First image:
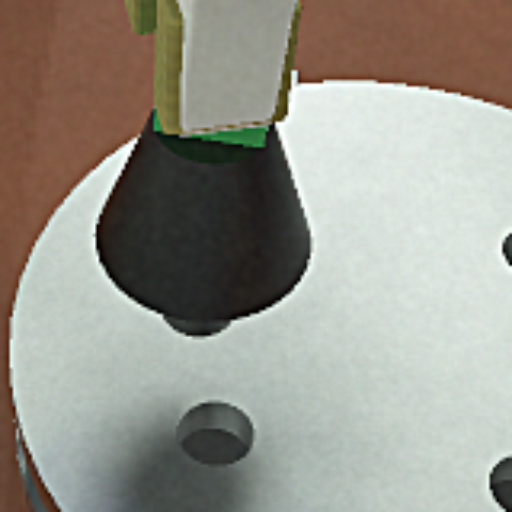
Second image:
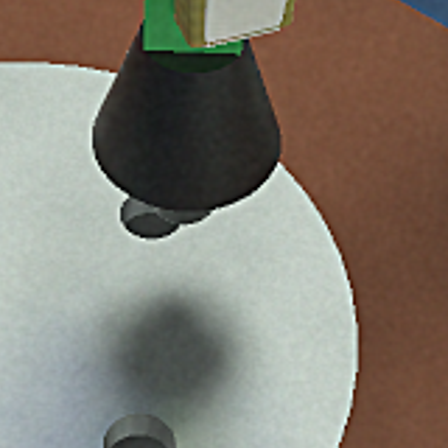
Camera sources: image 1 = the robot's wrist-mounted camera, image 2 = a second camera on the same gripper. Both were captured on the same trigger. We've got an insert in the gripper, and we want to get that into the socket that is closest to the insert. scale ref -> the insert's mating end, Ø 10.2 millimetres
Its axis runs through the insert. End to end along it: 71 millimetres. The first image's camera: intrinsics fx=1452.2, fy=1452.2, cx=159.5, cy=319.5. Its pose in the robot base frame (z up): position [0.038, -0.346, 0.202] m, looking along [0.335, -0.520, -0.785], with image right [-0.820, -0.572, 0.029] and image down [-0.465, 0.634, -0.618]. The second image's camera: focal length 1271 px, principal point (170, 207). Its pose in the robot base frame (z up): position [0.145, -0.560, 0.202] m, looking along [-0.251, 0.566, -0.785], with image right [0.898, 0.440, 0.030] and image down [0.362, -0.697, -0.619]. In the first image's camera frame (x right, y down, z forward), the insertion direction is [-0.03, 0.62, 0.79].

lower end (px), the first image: (197, 308)
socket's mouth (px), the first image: (216, 433)
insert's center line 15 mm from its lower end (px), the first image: (203, 233)
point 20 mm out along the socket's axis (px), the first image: (225, 344)
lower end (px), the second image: (182, 199)
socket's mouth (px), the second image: (151, 213)
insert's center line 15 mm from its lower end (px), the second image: (187, 133)
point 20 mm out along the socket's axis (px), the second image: (154, 132)
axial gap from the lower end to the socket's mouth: 15.2 mm
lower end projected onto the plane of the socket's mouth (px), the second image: (179, 258)
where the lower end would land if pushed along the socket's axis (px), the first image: (192, 375)
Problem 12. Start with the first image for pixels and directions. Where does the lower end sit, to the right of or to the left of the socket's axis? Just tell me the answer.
left
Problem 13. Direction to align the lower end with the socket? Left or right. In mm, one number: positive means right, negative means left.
4.0
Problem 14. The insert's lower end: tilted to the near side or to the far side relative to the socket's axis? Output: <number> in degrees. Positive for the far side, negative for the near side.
0
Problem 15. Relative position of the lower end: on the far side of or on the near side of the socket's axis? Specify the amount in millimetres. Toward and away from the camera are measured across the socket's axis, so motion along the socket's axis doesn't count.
9.3 mm to the far side
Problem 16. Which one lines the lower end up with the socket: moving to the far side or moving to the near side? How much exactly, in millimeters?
9.3 mm to the near side
